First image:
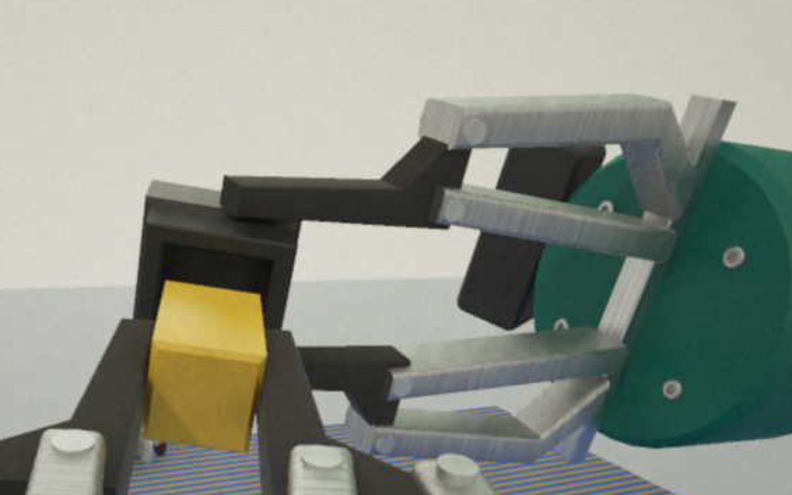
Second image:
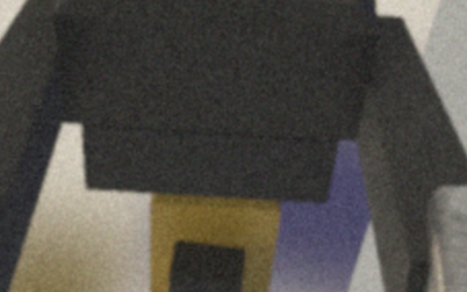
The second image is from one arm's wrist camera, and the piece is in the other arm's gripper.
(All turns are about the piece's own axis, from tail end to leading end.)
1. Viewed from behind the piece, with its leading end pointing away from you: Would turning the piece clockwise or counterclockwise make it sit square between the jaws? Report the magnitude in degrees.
Counterclockwise, 4 deg

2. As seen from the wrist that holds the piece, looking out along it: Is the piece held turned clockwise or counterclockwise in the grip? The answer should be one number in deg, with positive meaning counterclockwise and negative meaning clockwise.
-4

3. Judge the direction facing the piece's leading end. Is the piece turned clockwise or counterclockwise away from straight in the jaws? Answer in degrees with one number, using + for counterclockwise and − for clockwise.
4

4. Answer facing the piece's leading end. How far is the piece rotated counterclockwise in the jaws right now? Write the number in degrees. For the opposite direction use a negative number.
4

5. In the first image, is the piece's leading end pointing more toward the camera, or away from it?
Away
